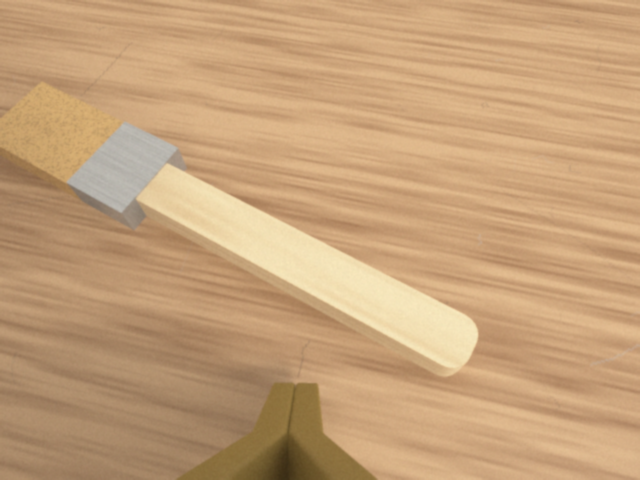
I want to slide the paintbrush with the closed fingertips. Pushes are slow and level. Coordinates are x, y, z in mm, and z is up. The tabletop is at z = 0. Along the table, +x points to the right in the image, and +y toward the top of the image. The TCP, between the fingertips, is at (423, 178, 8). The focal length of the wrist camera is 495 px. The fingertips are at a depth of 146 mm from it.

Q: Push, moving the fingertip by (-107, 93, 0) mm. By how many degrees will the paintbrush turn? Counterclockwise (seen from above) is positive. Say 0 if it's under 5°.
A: 0
